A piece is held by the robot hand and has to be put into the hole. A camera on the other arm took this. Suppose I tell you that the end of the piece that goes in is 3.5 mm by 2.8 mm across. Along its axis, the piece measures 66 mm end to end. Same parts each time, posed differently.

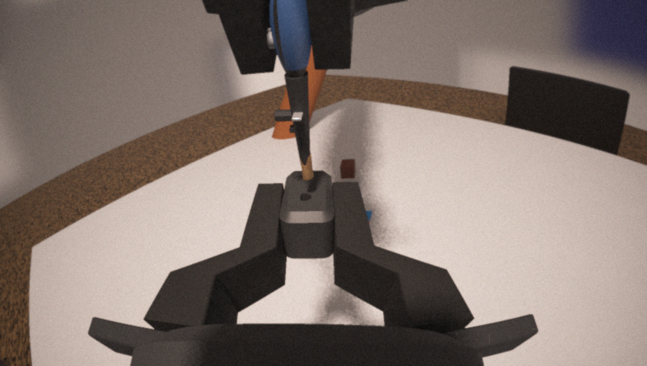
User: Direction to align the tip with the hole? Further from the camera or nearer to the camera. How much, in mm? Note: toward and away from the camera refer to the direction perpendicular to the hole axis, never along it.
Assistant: 0.6 mm nearer
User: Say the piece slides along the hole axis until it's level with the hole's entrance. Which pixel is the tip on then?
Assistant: (308, 195)

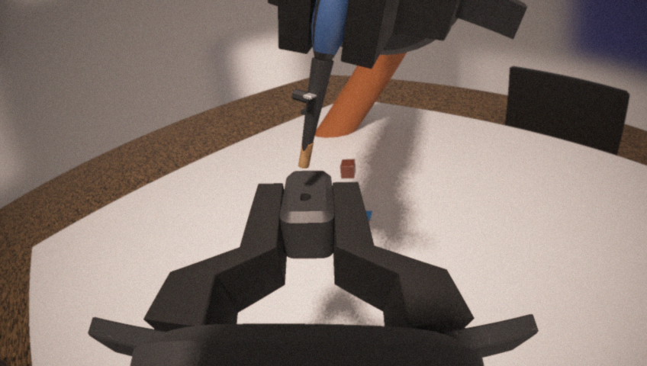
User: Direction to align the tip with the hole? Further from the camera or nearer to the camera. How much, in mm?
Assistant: 3.1 mm nearer
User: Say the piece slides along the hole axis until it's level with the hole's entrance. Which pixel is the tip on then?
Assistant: (304, 191)

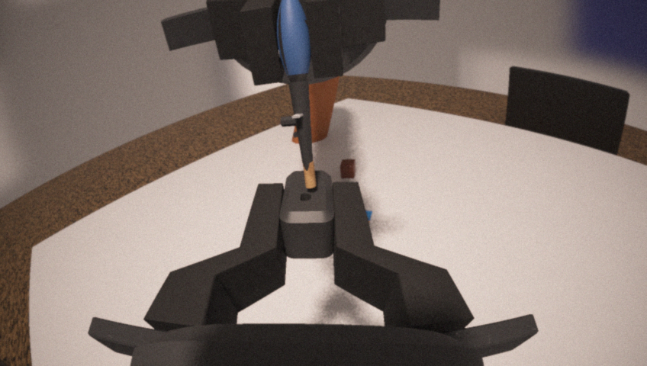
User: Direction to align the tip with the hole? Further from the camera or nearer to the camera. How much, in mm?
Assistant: 2.6 mm nearer
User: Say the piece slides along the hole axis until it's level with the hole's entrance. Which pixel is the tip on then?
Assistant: (310, 192)

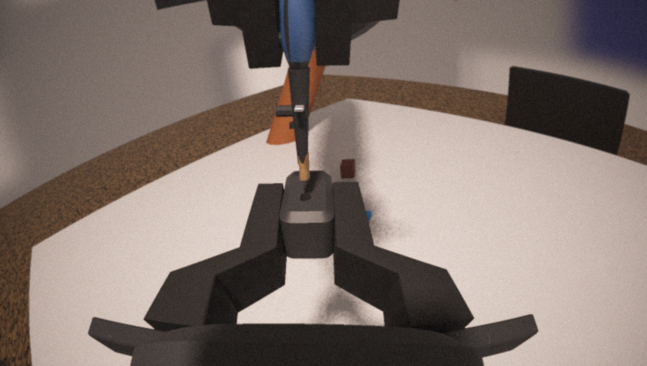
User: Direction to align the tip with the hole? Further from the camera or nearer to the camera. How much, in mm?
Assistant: 0.0 mm
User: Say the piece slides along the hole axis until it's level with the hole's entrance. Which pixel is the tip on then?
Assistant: (304, 197)

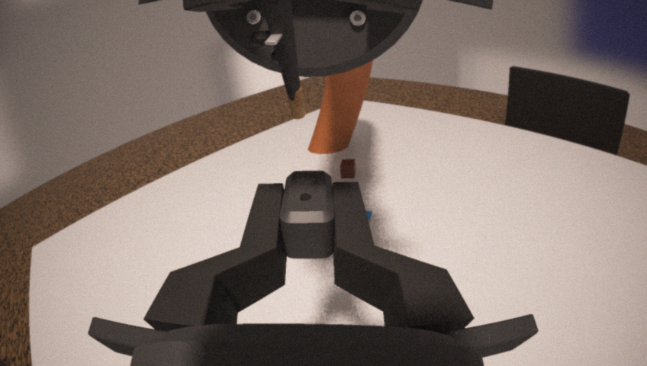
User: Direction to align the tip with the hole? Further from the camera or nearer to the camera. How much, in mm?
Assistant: 7.7 mm further
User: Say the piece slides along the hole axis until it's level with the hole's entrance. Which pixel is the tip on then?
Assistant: (303, 212)

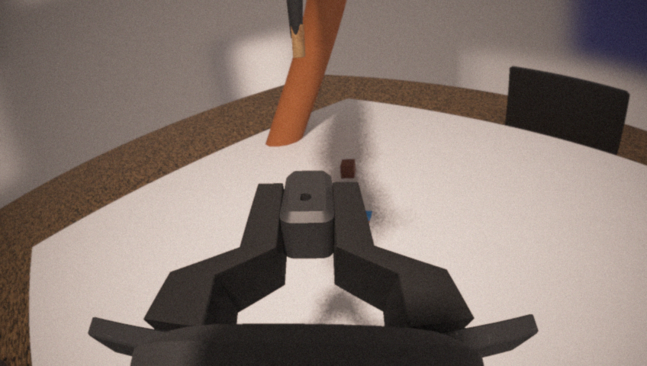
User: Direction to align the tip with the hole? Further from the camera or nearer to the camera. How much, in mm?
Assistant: 3.2 mm further
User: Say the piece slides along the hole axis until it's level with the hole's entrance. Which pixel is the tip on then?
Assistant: (304, 203)

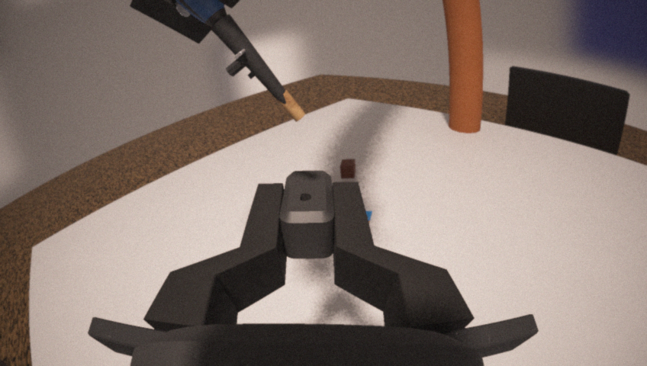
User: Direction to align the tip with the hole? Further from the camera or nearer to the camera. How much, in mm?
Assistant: 2.2 mm further
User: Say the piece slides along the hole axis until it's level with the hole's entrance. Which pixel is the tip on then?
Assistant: (303, 201)

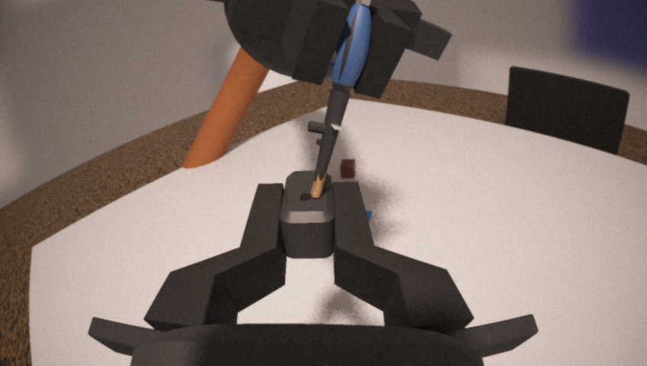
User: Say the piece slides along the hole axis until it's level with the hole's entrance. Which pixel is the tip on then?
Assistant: (315, 196)
